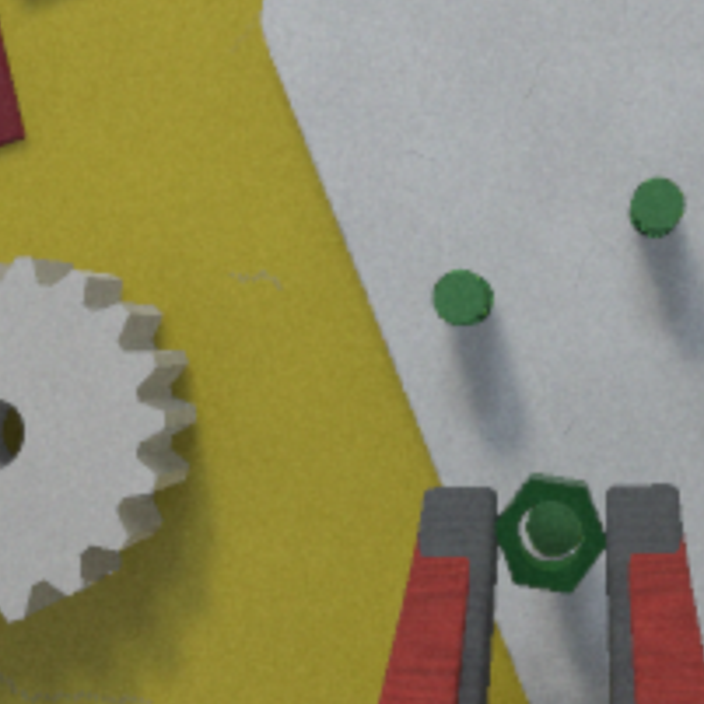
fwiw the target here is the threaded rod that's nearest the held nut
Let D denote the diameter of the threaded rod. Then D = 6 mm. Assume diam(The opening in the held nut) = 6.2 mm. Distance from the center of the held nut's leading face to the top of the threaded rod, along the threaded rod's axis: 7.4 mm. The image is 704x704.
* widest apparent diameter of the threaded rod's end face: 60 px
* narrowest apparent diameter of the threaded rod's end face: 56 px
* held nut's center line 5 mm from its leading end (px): [550, 535]
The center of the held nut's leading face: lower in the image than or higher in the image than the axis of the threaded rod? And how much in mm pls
higher, 0.8 mm
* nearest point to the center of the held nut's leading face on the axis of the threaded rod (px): [552, 536]
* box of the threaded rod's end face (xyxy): [526, 497, 582, 557]
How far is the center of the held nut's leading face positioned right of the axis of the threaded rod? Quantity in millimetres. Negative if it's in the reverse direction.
-0.1
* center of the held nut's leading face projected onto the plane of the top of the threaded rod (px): [553, 518]
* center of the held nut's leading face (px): [551, 527]
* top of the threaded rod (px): [554, 527]
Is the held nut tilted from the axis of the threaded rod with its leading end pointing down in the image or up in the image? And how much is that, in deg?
up, 2°
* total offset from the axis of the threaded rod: 0.8 mm
